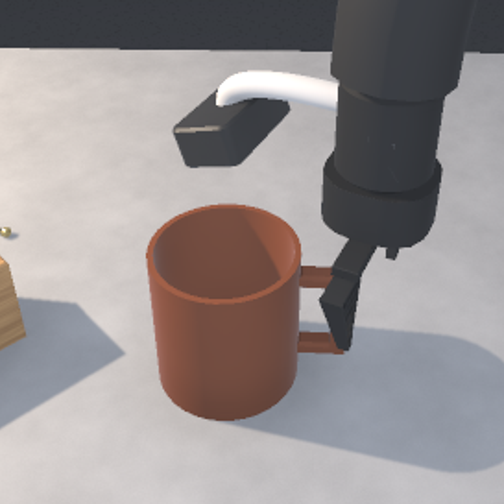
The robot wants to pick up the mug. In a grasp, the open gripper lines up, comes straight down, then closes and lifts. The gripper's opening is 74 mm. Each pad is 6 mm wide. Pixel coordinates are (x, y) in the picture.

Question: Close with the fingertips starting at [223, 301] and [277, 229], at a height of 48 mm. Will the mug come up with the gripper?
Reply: Yes
